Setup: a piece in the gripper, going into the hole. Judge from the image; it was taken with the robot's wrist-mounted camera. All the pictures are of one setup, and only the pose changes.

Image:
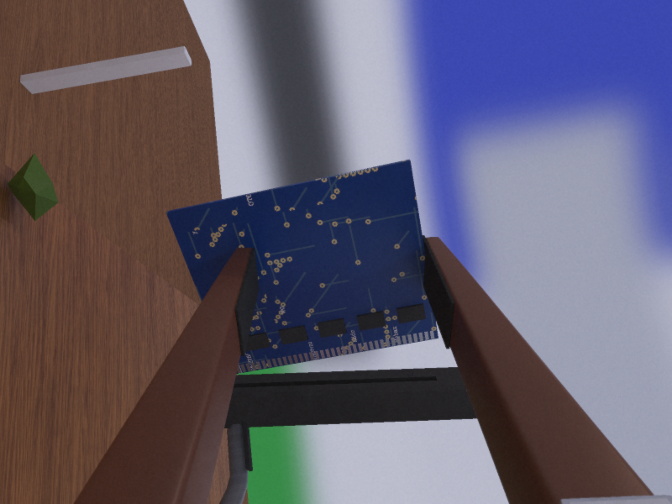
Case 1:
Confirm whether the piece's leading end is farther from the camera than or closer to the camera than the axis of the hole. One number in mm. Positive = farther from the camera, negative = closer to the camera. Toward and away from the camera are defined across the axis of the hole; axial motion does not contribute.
0.0

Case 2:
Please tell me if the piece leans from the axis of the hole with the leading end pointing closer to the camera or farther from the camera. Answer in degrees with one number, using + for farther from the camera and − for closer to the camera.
-1.0

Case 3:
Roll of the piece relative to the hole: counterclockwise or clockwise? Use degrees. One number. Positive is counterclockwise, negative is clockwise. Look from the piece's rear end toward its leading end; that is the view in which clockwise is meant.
-1.9

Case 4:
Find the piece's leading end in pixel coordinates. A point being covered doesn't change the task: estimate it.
x=332, y=356

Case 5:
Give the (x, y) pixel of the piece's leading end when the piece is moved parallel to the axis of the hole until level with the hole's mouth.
x=333, y=382

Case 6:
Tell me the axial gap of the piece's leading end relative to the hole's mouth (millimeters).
12.2 mm

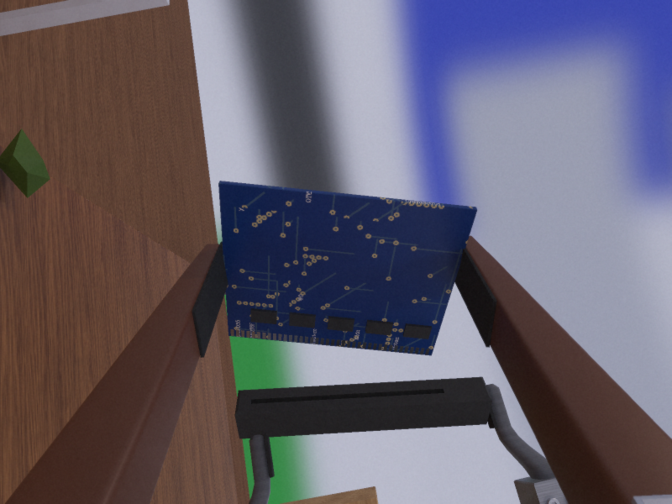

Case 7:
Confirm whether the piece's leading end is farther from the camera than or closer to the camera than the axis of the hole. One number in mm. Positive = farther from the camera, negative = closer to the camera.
3.8

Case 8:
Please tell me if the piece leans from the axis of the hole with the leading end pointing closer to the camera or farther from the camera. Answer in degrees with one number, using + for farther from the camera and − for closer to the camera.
4.3

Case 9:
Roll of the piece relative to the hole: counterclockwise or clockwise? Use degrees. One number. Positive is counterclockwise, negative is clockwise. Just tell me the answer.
-6.0

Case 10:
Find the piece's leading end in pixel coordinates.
x=330, y=344

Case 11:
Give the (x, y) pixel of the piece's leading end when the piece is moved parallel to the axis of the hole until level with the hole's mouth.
x=331, y=389

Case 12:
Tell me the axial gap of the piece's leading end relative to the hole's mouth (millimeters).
24.8 mm

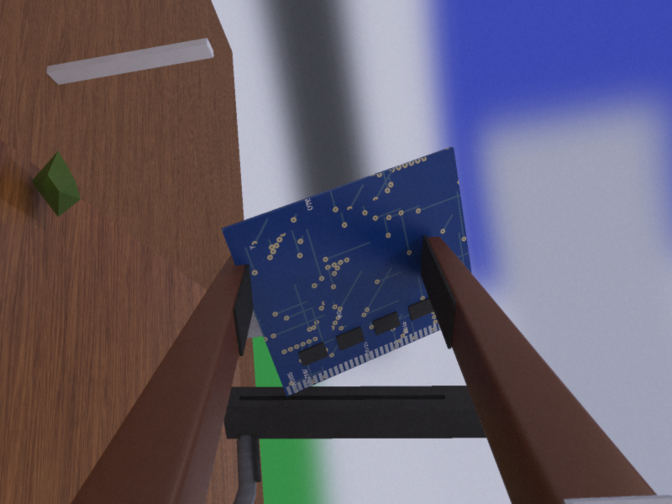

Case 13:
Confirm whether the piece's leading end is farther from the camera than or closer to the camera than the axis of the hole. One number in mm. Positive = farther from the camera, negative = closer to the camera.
3.8

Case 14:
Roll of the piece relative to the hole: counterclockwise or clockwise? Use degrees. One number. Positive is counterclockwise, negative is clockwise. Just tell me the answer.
19.7

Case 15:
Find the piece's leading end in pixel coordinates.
x=385, y=352

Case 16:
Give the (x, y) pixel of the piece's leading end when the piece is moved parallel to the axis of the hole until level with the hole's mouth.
x=383, y=391

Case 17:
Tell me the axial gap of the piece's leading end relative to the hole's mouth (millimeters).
18.8 mm

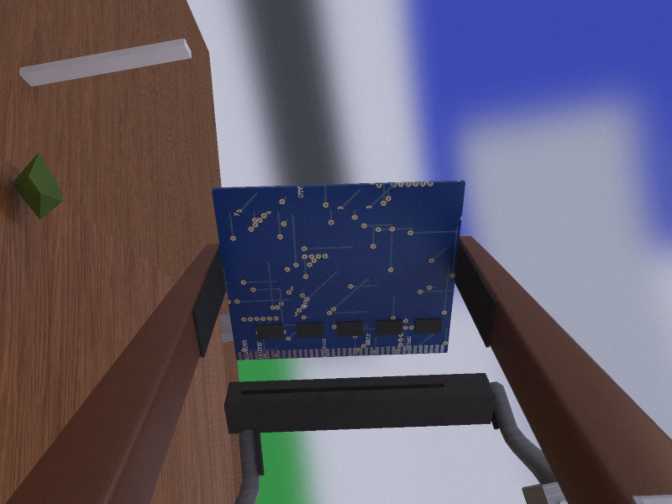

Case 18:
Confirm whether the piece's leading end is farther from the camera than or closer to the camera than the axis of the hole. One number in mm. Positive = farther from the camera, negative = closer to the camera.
0.0

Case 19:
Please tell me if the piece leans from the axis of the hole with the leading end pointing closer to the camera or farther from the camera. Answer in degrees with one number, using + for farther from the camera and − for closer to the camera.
0.0

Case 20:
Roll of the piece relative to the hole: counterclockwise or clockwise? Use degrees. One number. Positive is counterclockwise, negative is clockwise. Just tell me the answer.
0.0

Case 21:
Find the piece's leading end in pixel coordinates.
x=342, y=355

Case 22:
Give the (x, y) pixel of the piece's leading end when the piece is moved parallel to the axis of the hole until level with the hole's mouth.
x=342, y=388

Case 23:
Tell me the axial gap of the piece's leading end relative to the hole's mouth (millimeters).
16.3 mm

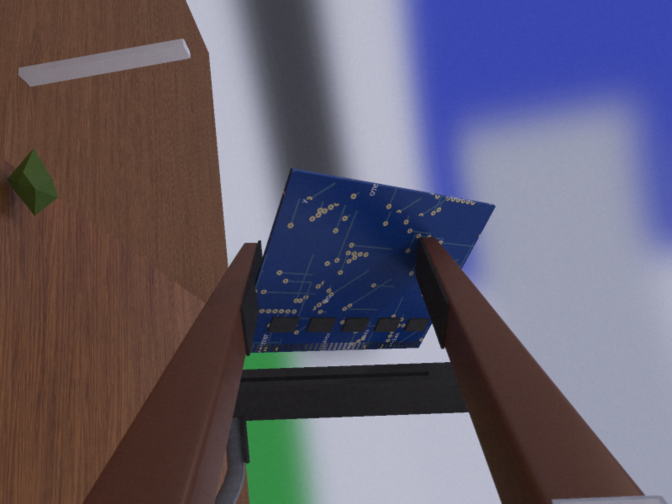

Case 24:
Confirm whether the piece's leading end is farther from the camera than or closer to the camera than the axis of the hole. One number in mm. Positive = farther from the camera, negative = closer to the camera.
-2.0

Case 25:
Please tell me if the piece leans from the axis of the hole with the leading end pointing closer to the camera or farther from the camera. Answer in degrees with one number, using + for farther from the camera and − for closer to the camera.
1.5

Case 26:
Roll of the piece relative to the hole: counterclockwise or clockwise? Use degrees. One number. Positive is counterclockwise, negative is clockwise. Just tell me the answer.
22.3

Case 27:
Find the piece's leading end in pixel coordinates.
x=335, y=349

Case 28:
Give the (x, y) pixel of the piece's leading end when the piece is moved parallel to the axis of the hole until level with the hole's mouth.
x=336, y=380

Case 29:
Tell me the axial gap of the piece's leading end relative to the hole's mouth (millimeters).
14.8 mm

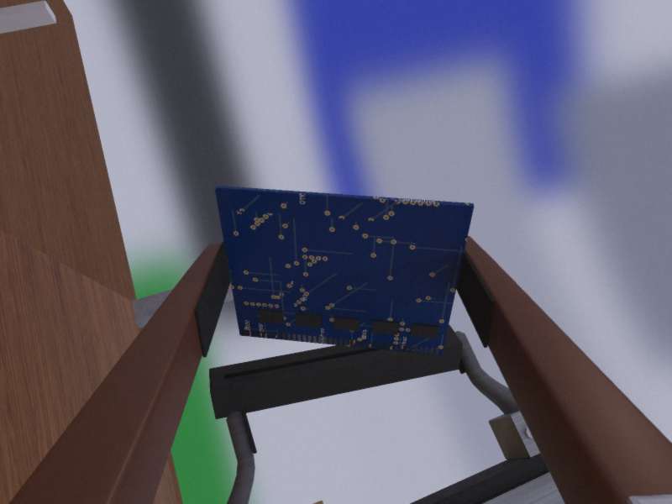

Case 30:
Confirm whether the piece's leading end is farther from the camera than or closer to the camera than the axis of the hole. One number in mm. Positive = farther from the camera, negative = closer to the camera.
-2.5

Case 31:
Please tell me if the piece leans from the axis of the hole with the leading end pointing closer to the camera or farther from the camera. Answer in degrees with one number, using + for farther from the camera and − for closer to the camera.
6.7

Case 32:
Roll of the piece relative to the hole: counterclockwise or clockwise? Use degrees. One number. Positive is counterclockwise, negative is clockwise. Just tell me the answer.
-21.4

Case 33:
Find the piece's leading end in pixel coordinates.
x=339, y=344

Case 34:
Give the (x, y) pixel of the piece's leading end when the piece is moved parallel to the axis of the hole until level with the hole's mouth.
x=339, y=362

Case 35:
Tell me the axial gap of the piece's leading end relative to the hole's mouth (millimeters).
9.5 mm

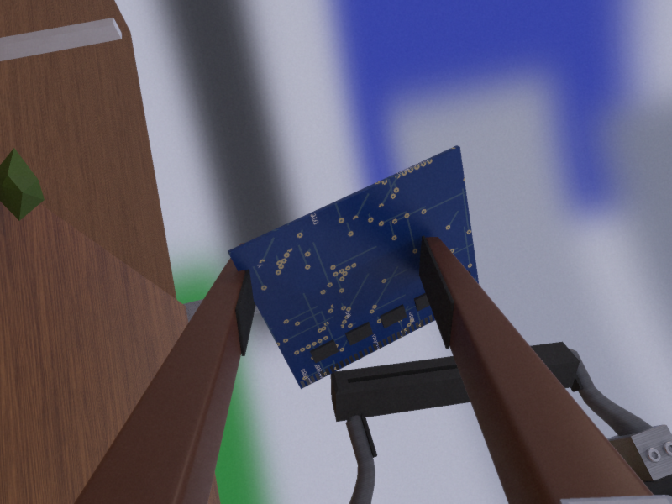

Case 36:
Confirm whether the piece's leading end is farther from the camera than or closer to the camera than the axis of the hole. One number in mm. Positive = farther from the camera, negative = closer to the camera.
-7.9

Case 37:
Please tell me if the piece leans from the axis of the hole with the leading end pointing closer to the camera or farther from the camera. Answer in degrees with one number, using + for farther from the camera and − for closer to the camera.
11.1

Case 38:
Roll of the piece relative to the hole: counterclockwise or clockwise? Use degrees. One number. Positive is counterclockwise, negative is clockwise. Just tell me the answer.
10.6

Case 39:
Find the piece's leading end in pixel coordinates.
x=392, y=340

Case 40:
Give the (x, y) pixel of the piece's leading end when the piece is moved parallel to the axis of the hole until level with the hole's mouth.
x=390, y=375

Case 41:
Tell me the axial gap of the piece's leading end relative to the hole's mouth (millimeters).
17.6 mm

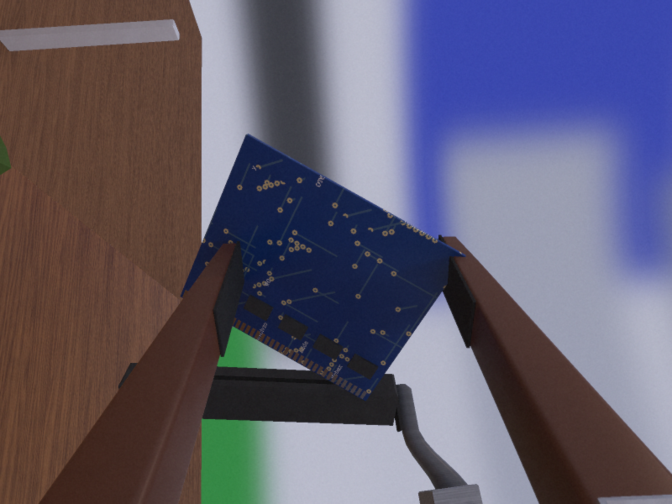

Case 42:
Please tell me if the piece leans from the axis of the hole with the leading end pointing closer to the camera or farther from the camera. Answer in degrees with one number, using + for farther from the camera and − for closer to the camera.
3.0

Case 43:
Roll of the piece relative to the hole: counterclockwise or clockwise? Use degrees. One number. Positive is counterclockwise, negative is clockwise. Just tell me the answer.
-15.2

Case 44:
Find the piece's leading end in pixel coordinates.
x=273, y=347

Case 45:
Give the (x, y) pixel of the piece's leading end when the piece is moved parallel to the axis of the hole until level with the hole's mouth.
x=272, y=377

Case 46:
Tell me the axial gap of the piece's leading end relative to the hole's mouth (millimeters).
14.2 mm
